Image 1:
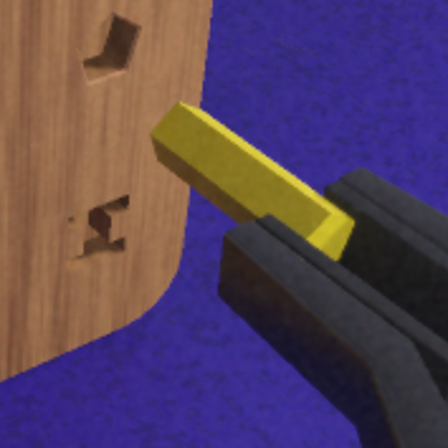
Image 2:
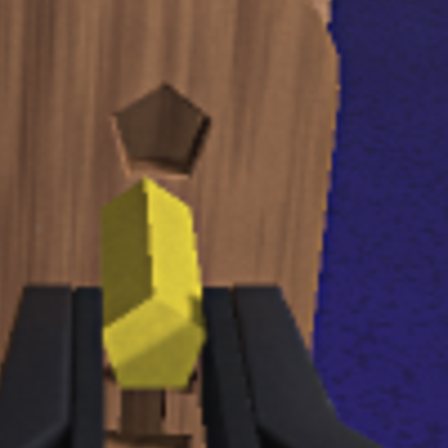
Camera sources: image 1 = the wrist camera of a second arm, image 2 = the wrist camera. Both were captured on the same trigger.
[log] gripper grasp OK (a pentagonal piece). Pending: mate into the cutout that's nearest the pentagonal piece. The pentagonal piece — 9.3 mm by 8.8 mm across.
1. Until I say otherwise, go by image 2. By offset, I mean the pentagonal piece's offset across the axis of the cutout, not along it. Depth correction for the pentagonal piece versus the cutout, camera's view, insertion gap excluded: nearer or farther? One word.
nearer
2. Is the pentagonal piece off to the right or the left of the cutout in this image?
The left
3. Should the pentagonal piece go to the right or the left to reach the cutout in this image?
The right
